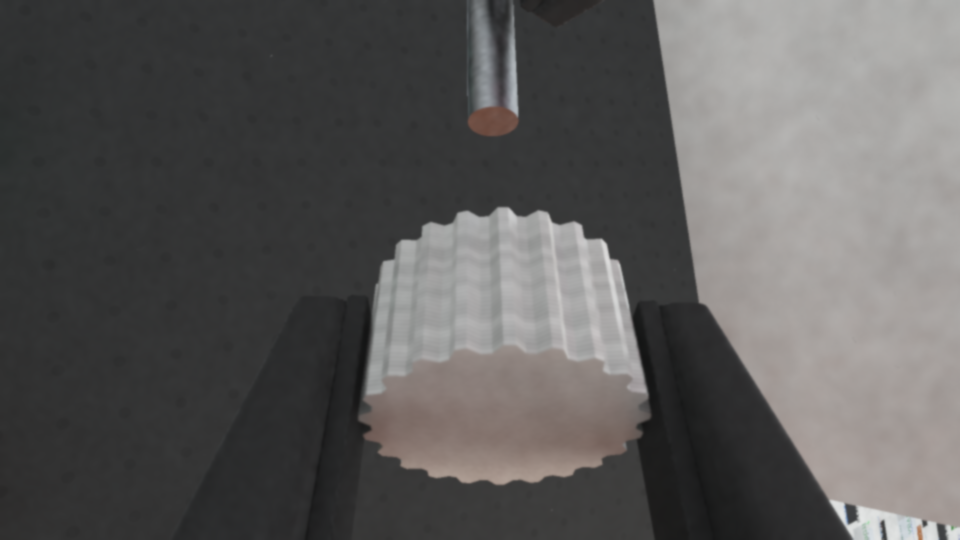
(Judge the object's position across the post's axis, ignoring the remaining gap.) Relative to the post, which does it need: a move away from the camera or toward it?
away
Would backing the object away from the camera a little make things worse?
No
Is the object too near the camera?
Yes
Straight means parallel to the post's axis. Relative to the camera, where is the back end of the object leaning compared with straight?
Toward the camera
